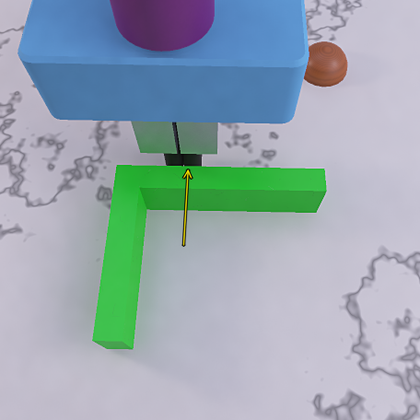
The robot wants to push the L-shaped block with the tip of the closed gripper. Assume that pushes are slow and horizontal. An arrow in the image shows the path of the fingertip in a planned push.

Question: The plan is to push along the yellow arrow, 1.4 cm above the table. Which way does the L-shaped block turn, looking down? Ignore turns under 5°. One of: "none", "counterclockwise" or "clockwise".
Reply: none
